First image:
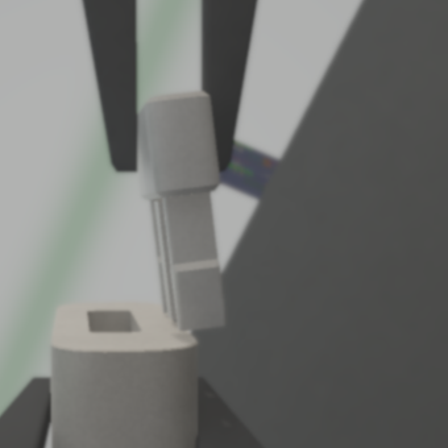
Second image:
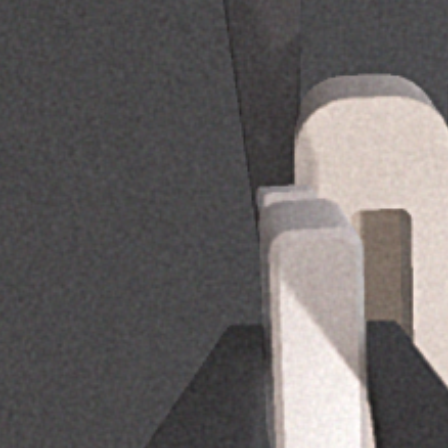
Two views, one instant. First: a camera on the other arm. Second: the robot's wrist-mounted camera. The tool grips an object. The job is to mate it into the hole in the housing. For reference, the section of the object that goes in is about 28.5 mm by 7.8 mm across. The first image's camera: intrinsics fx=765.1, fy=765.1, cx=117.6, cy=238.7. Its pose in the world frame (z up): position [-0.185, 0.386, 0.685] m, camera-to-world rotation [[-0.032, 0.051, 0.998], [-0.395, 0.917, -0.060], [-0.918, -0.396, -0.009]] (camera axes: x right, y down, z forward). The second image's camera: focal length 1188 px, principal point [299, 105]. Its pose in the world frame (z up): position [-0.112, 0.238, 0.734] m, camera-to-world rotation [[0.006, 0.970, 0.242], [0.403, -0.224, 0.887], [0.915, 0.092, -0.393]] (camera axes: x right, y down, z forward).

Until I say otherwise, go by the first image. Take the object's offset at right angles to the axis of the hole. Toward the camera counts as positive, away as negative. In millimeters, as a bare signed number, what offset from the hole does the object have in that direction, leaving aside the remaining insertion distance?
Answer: 5
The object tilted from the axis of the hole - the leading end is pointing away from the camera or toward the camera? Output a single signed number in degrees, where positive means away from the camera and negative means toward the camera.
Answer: 0.7
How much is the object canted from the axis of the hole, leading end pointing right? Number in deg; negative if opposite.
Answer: 6.6
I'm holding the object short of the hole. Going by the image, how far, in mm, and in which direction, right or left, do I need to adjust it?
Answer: 15 mm, left
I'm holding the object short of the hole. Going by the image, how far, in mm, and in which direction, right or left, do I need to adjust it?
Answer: 15 mm, left
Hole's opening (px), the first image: [111, 320]
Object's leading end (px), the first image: [191, 317]
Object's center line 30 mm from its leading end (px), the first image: [171, 152]
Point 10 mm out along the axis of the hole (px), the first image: [111, 267]
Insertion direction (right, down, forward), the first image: [0.01, 1.00, 0.03]
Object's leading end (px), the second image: [286, 271]
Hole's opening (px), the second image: [382, 306]
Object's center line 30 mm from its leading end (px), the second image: [311, 342]
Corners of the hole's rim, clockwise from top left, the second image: [350, 210], [411, 208], [414, 400], [354, 402]
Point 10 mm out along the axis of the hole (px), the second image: [387, 329]
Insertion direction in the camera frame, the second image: [0.00, -0.16, 0.99]
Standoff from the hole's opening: 1 mm
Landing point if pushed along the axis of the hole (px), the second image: [286, 269]
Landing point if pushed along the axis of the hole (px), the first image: [191, 323]
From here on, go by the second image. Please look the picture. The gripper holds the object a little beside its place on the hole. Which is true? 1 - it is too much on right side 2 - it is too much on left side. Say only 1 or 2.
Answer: 2
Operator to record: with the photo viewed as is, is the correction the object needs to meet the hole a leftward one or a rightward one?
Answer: Rightward
